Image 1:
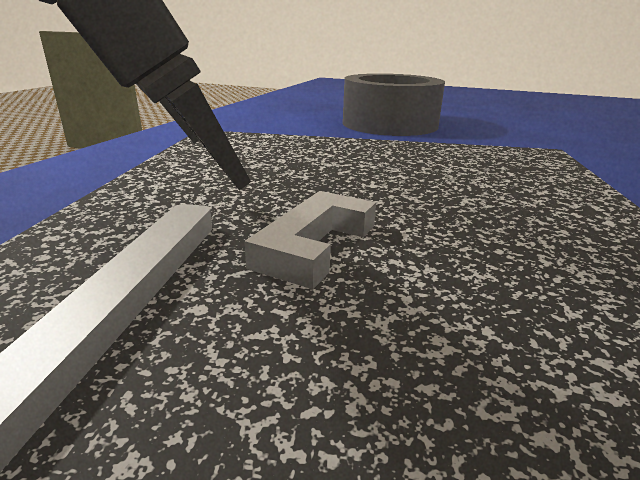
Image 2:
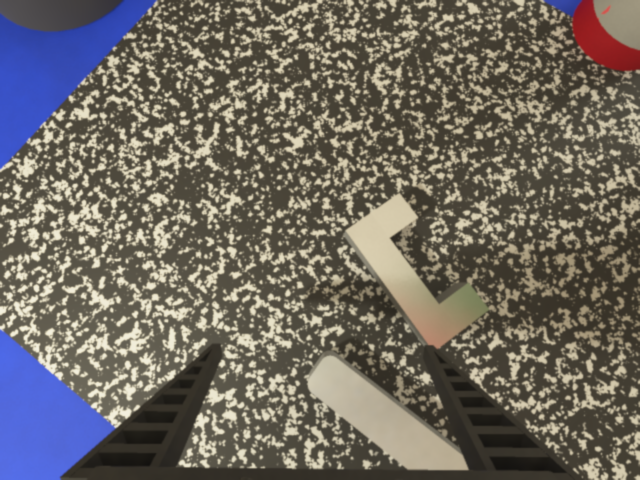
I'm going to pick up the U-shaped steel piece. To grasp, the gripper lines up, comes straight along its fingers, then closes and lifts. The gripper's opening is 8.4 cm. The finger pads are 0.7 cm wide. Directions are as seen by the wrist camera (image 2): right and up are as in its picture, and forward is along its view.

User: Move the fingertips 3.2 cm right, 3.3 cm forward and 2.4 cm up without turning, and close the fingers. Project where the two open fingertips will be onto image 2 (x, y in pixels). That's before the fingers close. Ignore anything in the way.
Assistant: (303, 280) and (462, 281)

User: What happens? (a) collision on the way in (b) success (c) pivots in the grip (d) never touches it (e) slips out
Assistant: a

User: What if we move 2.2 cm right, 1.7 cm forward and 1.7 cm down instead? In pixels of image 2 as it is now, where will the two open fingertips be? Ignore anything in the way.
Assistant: (279, 372) and (456, 373)

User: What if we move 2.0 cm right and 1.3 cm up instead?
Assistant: (269, 317) and (471, 318)
